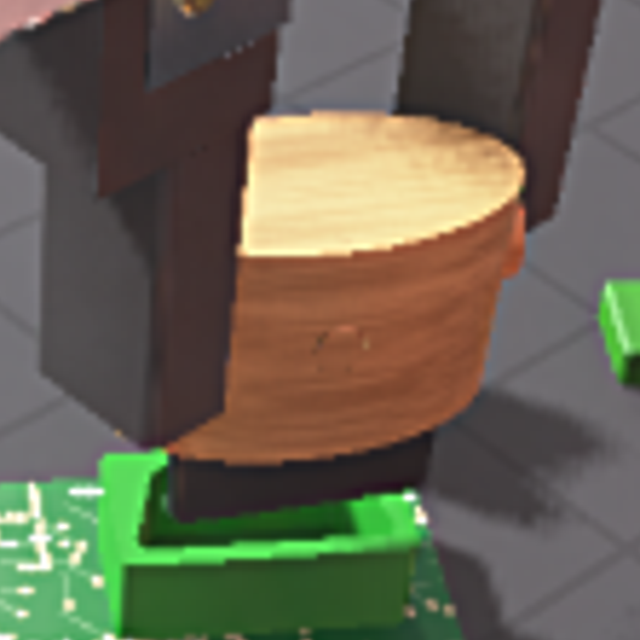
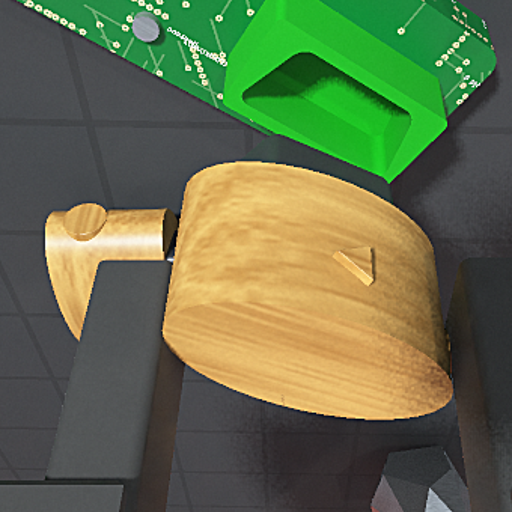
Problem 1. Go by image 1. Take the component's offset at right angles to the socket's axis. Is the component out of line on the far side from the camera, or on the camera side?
On the camera side, 6.9 mm.
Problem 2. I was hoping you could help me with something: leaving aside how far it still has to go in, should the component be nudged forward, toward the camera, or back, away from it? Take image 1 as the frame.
back
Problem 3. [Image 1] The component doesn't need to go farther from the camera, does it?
Yes, it does.
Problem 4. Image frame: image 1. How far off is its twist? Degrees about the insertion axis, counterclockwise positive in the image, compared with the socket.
+6.4
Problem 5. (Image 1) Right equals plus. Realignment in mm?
-2.3 mm
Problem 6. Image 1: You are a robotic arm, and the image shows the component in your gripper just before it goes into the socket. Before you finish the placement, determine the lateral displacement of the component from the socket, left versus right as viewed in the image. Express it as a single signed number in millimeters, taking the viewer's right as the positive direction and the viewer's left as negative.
+2.3 mm
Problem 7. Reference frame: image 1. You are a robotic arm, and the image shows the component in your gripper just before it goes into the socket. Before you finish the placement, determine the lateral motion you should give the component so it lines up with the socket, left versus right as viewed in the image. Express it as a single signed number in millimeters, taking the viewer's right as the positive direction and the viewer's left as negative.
-2.3 mm
